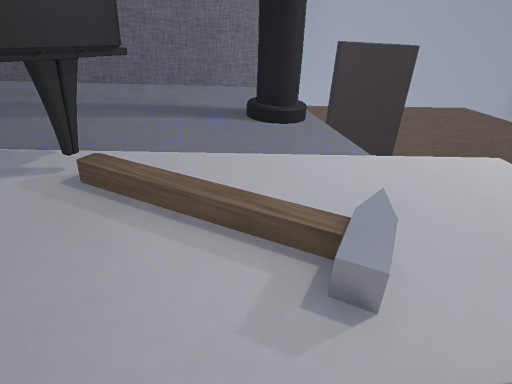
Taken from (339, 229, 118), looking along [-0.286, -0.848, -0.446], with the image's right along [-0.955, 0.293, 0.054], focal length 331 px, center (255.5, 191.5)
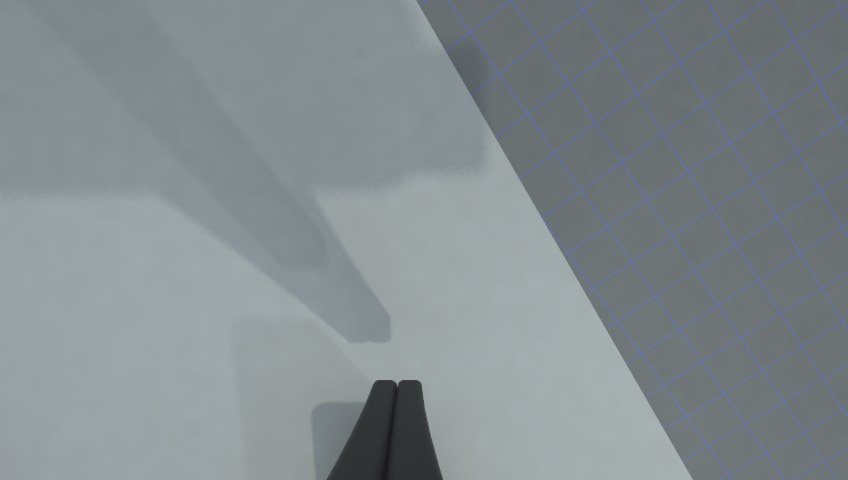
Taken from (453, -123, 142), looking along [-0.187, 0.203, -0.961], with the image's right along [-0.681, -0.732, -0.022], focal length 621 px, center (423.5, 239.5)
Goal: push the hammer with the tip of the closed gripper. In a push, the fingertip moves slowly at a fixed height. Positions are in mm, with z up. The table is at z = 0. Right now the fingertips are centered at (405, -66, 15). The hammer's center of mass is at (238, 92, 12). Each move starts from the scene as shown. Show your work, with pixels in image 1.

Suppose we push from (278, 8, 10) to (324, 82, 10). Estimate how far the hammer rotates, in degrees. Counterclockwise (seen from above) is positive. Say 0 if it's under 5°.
Center of mass: (341, 237)
Path: (239, 184) to (191, 250)
Looking along the push, its line passes 77 mm right of the center of mass.
Pushing on the right turns it counterclockwise.
Answer: 42

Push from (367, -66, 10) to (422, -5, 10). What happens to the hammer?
Center of mass: (341, 237)
Path: (119, 156) to (26, 192)
Looking along the push, its line passes 201 mm right of the center of mass.
Pushing on the right turns it counterclockwise.
Answer: It slides, and turns counterclockwise by about 20° (seen from above).

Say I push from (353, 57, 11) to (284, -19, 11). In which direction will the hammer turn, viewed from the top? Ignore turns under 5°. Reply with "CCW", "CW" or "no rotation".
Center of mass: (341, 237)
Path: (134, 229) to (223, 170)
Looking along the push, its line passes 108 mm left of the center of mass.
Pushing on the left turns it clockwise.
Answer: CW

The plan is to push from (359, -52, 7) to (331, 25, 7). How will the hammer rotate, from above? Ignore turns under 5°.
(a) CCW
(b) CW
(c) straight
Center of mass: (341, 237)
Path: (129, 165) to (170, 205)
Looking along the push, its line passes 64 mm right of the center of mass.
Pushing on the right turns it counterclockwise.
Answer: a

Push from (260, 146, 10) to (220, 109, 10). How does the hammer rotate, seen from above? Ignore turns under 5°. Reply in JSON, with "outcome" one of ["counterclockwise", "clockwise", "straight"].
Center of mass: (341, 237)
Path: (362, 316) to (386, 252)
Looking along the push, its line passes 25 mm right of the center of mass.
Pushing on the right turns it counterclockwise.
Answer: {"outcome": "counterclockwise"}

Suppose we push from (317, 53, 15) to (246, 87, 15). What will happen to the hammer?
Center of mass: (341, 237)
Path: (195, 212) to (326, 229)
Looking along the push, its line passes 1 mm left of the center of mass.
The fingertip meets that side 74° from head-on, so it slides along it, and the force ends up left of the center of mass.
That turns it clockwise.
Answer: It slides, and turns clockwise by about 15° (seen from above).

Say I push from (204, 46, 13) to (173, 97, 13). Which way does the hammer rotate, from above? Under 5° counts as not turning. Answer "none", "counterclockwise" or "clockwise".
Center of mass: (341, 237)
Path: (351, 194) to (439, 227)
Looking along the push, its line passes 53 mm left of the center of mass.
Pushing on the left turns it clockwise.
Answer: clockwise

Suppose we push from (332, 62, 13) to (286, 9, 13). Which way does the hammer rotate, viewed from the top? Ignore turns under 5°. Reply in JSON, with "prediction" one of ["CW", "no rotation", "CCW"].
Center of mass: (341, 237)
Path: (171, 226) to (230, 182)
Looking along the push, its line passes 90 mm left of the center of mass.
Pushing on the left turns it clockwise.
Answer: {"prediction": "CW"}
